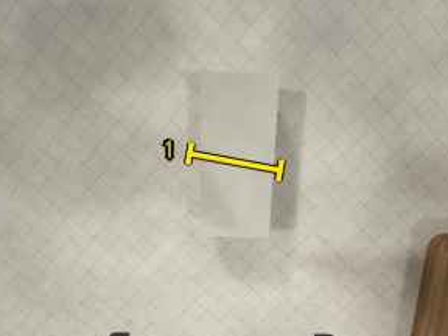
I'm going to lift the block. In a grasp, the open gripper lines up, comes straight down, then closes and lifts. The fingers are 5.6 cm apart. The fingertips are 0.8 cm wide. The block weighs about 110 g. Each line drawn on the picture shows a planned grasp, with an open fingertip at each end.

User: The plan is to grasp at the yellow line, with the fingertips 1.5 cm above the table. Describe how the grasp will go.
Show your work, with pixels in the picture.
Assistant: Open fingertips: (189, 153) and (280, 170)
Way in: clear.
The fingers overlap it by 2.2 cm from their tips.
Width at the pads: 4.1 cm
Once gripped, the pads press on it about 10° from head-on.
Weight: about 110 g
Center of mass: (235, 159), 0.2 cm horizontally from the middle of where it's gripped
The pads can hold that.
Answer: It's held firmly, and lifts cleanly.
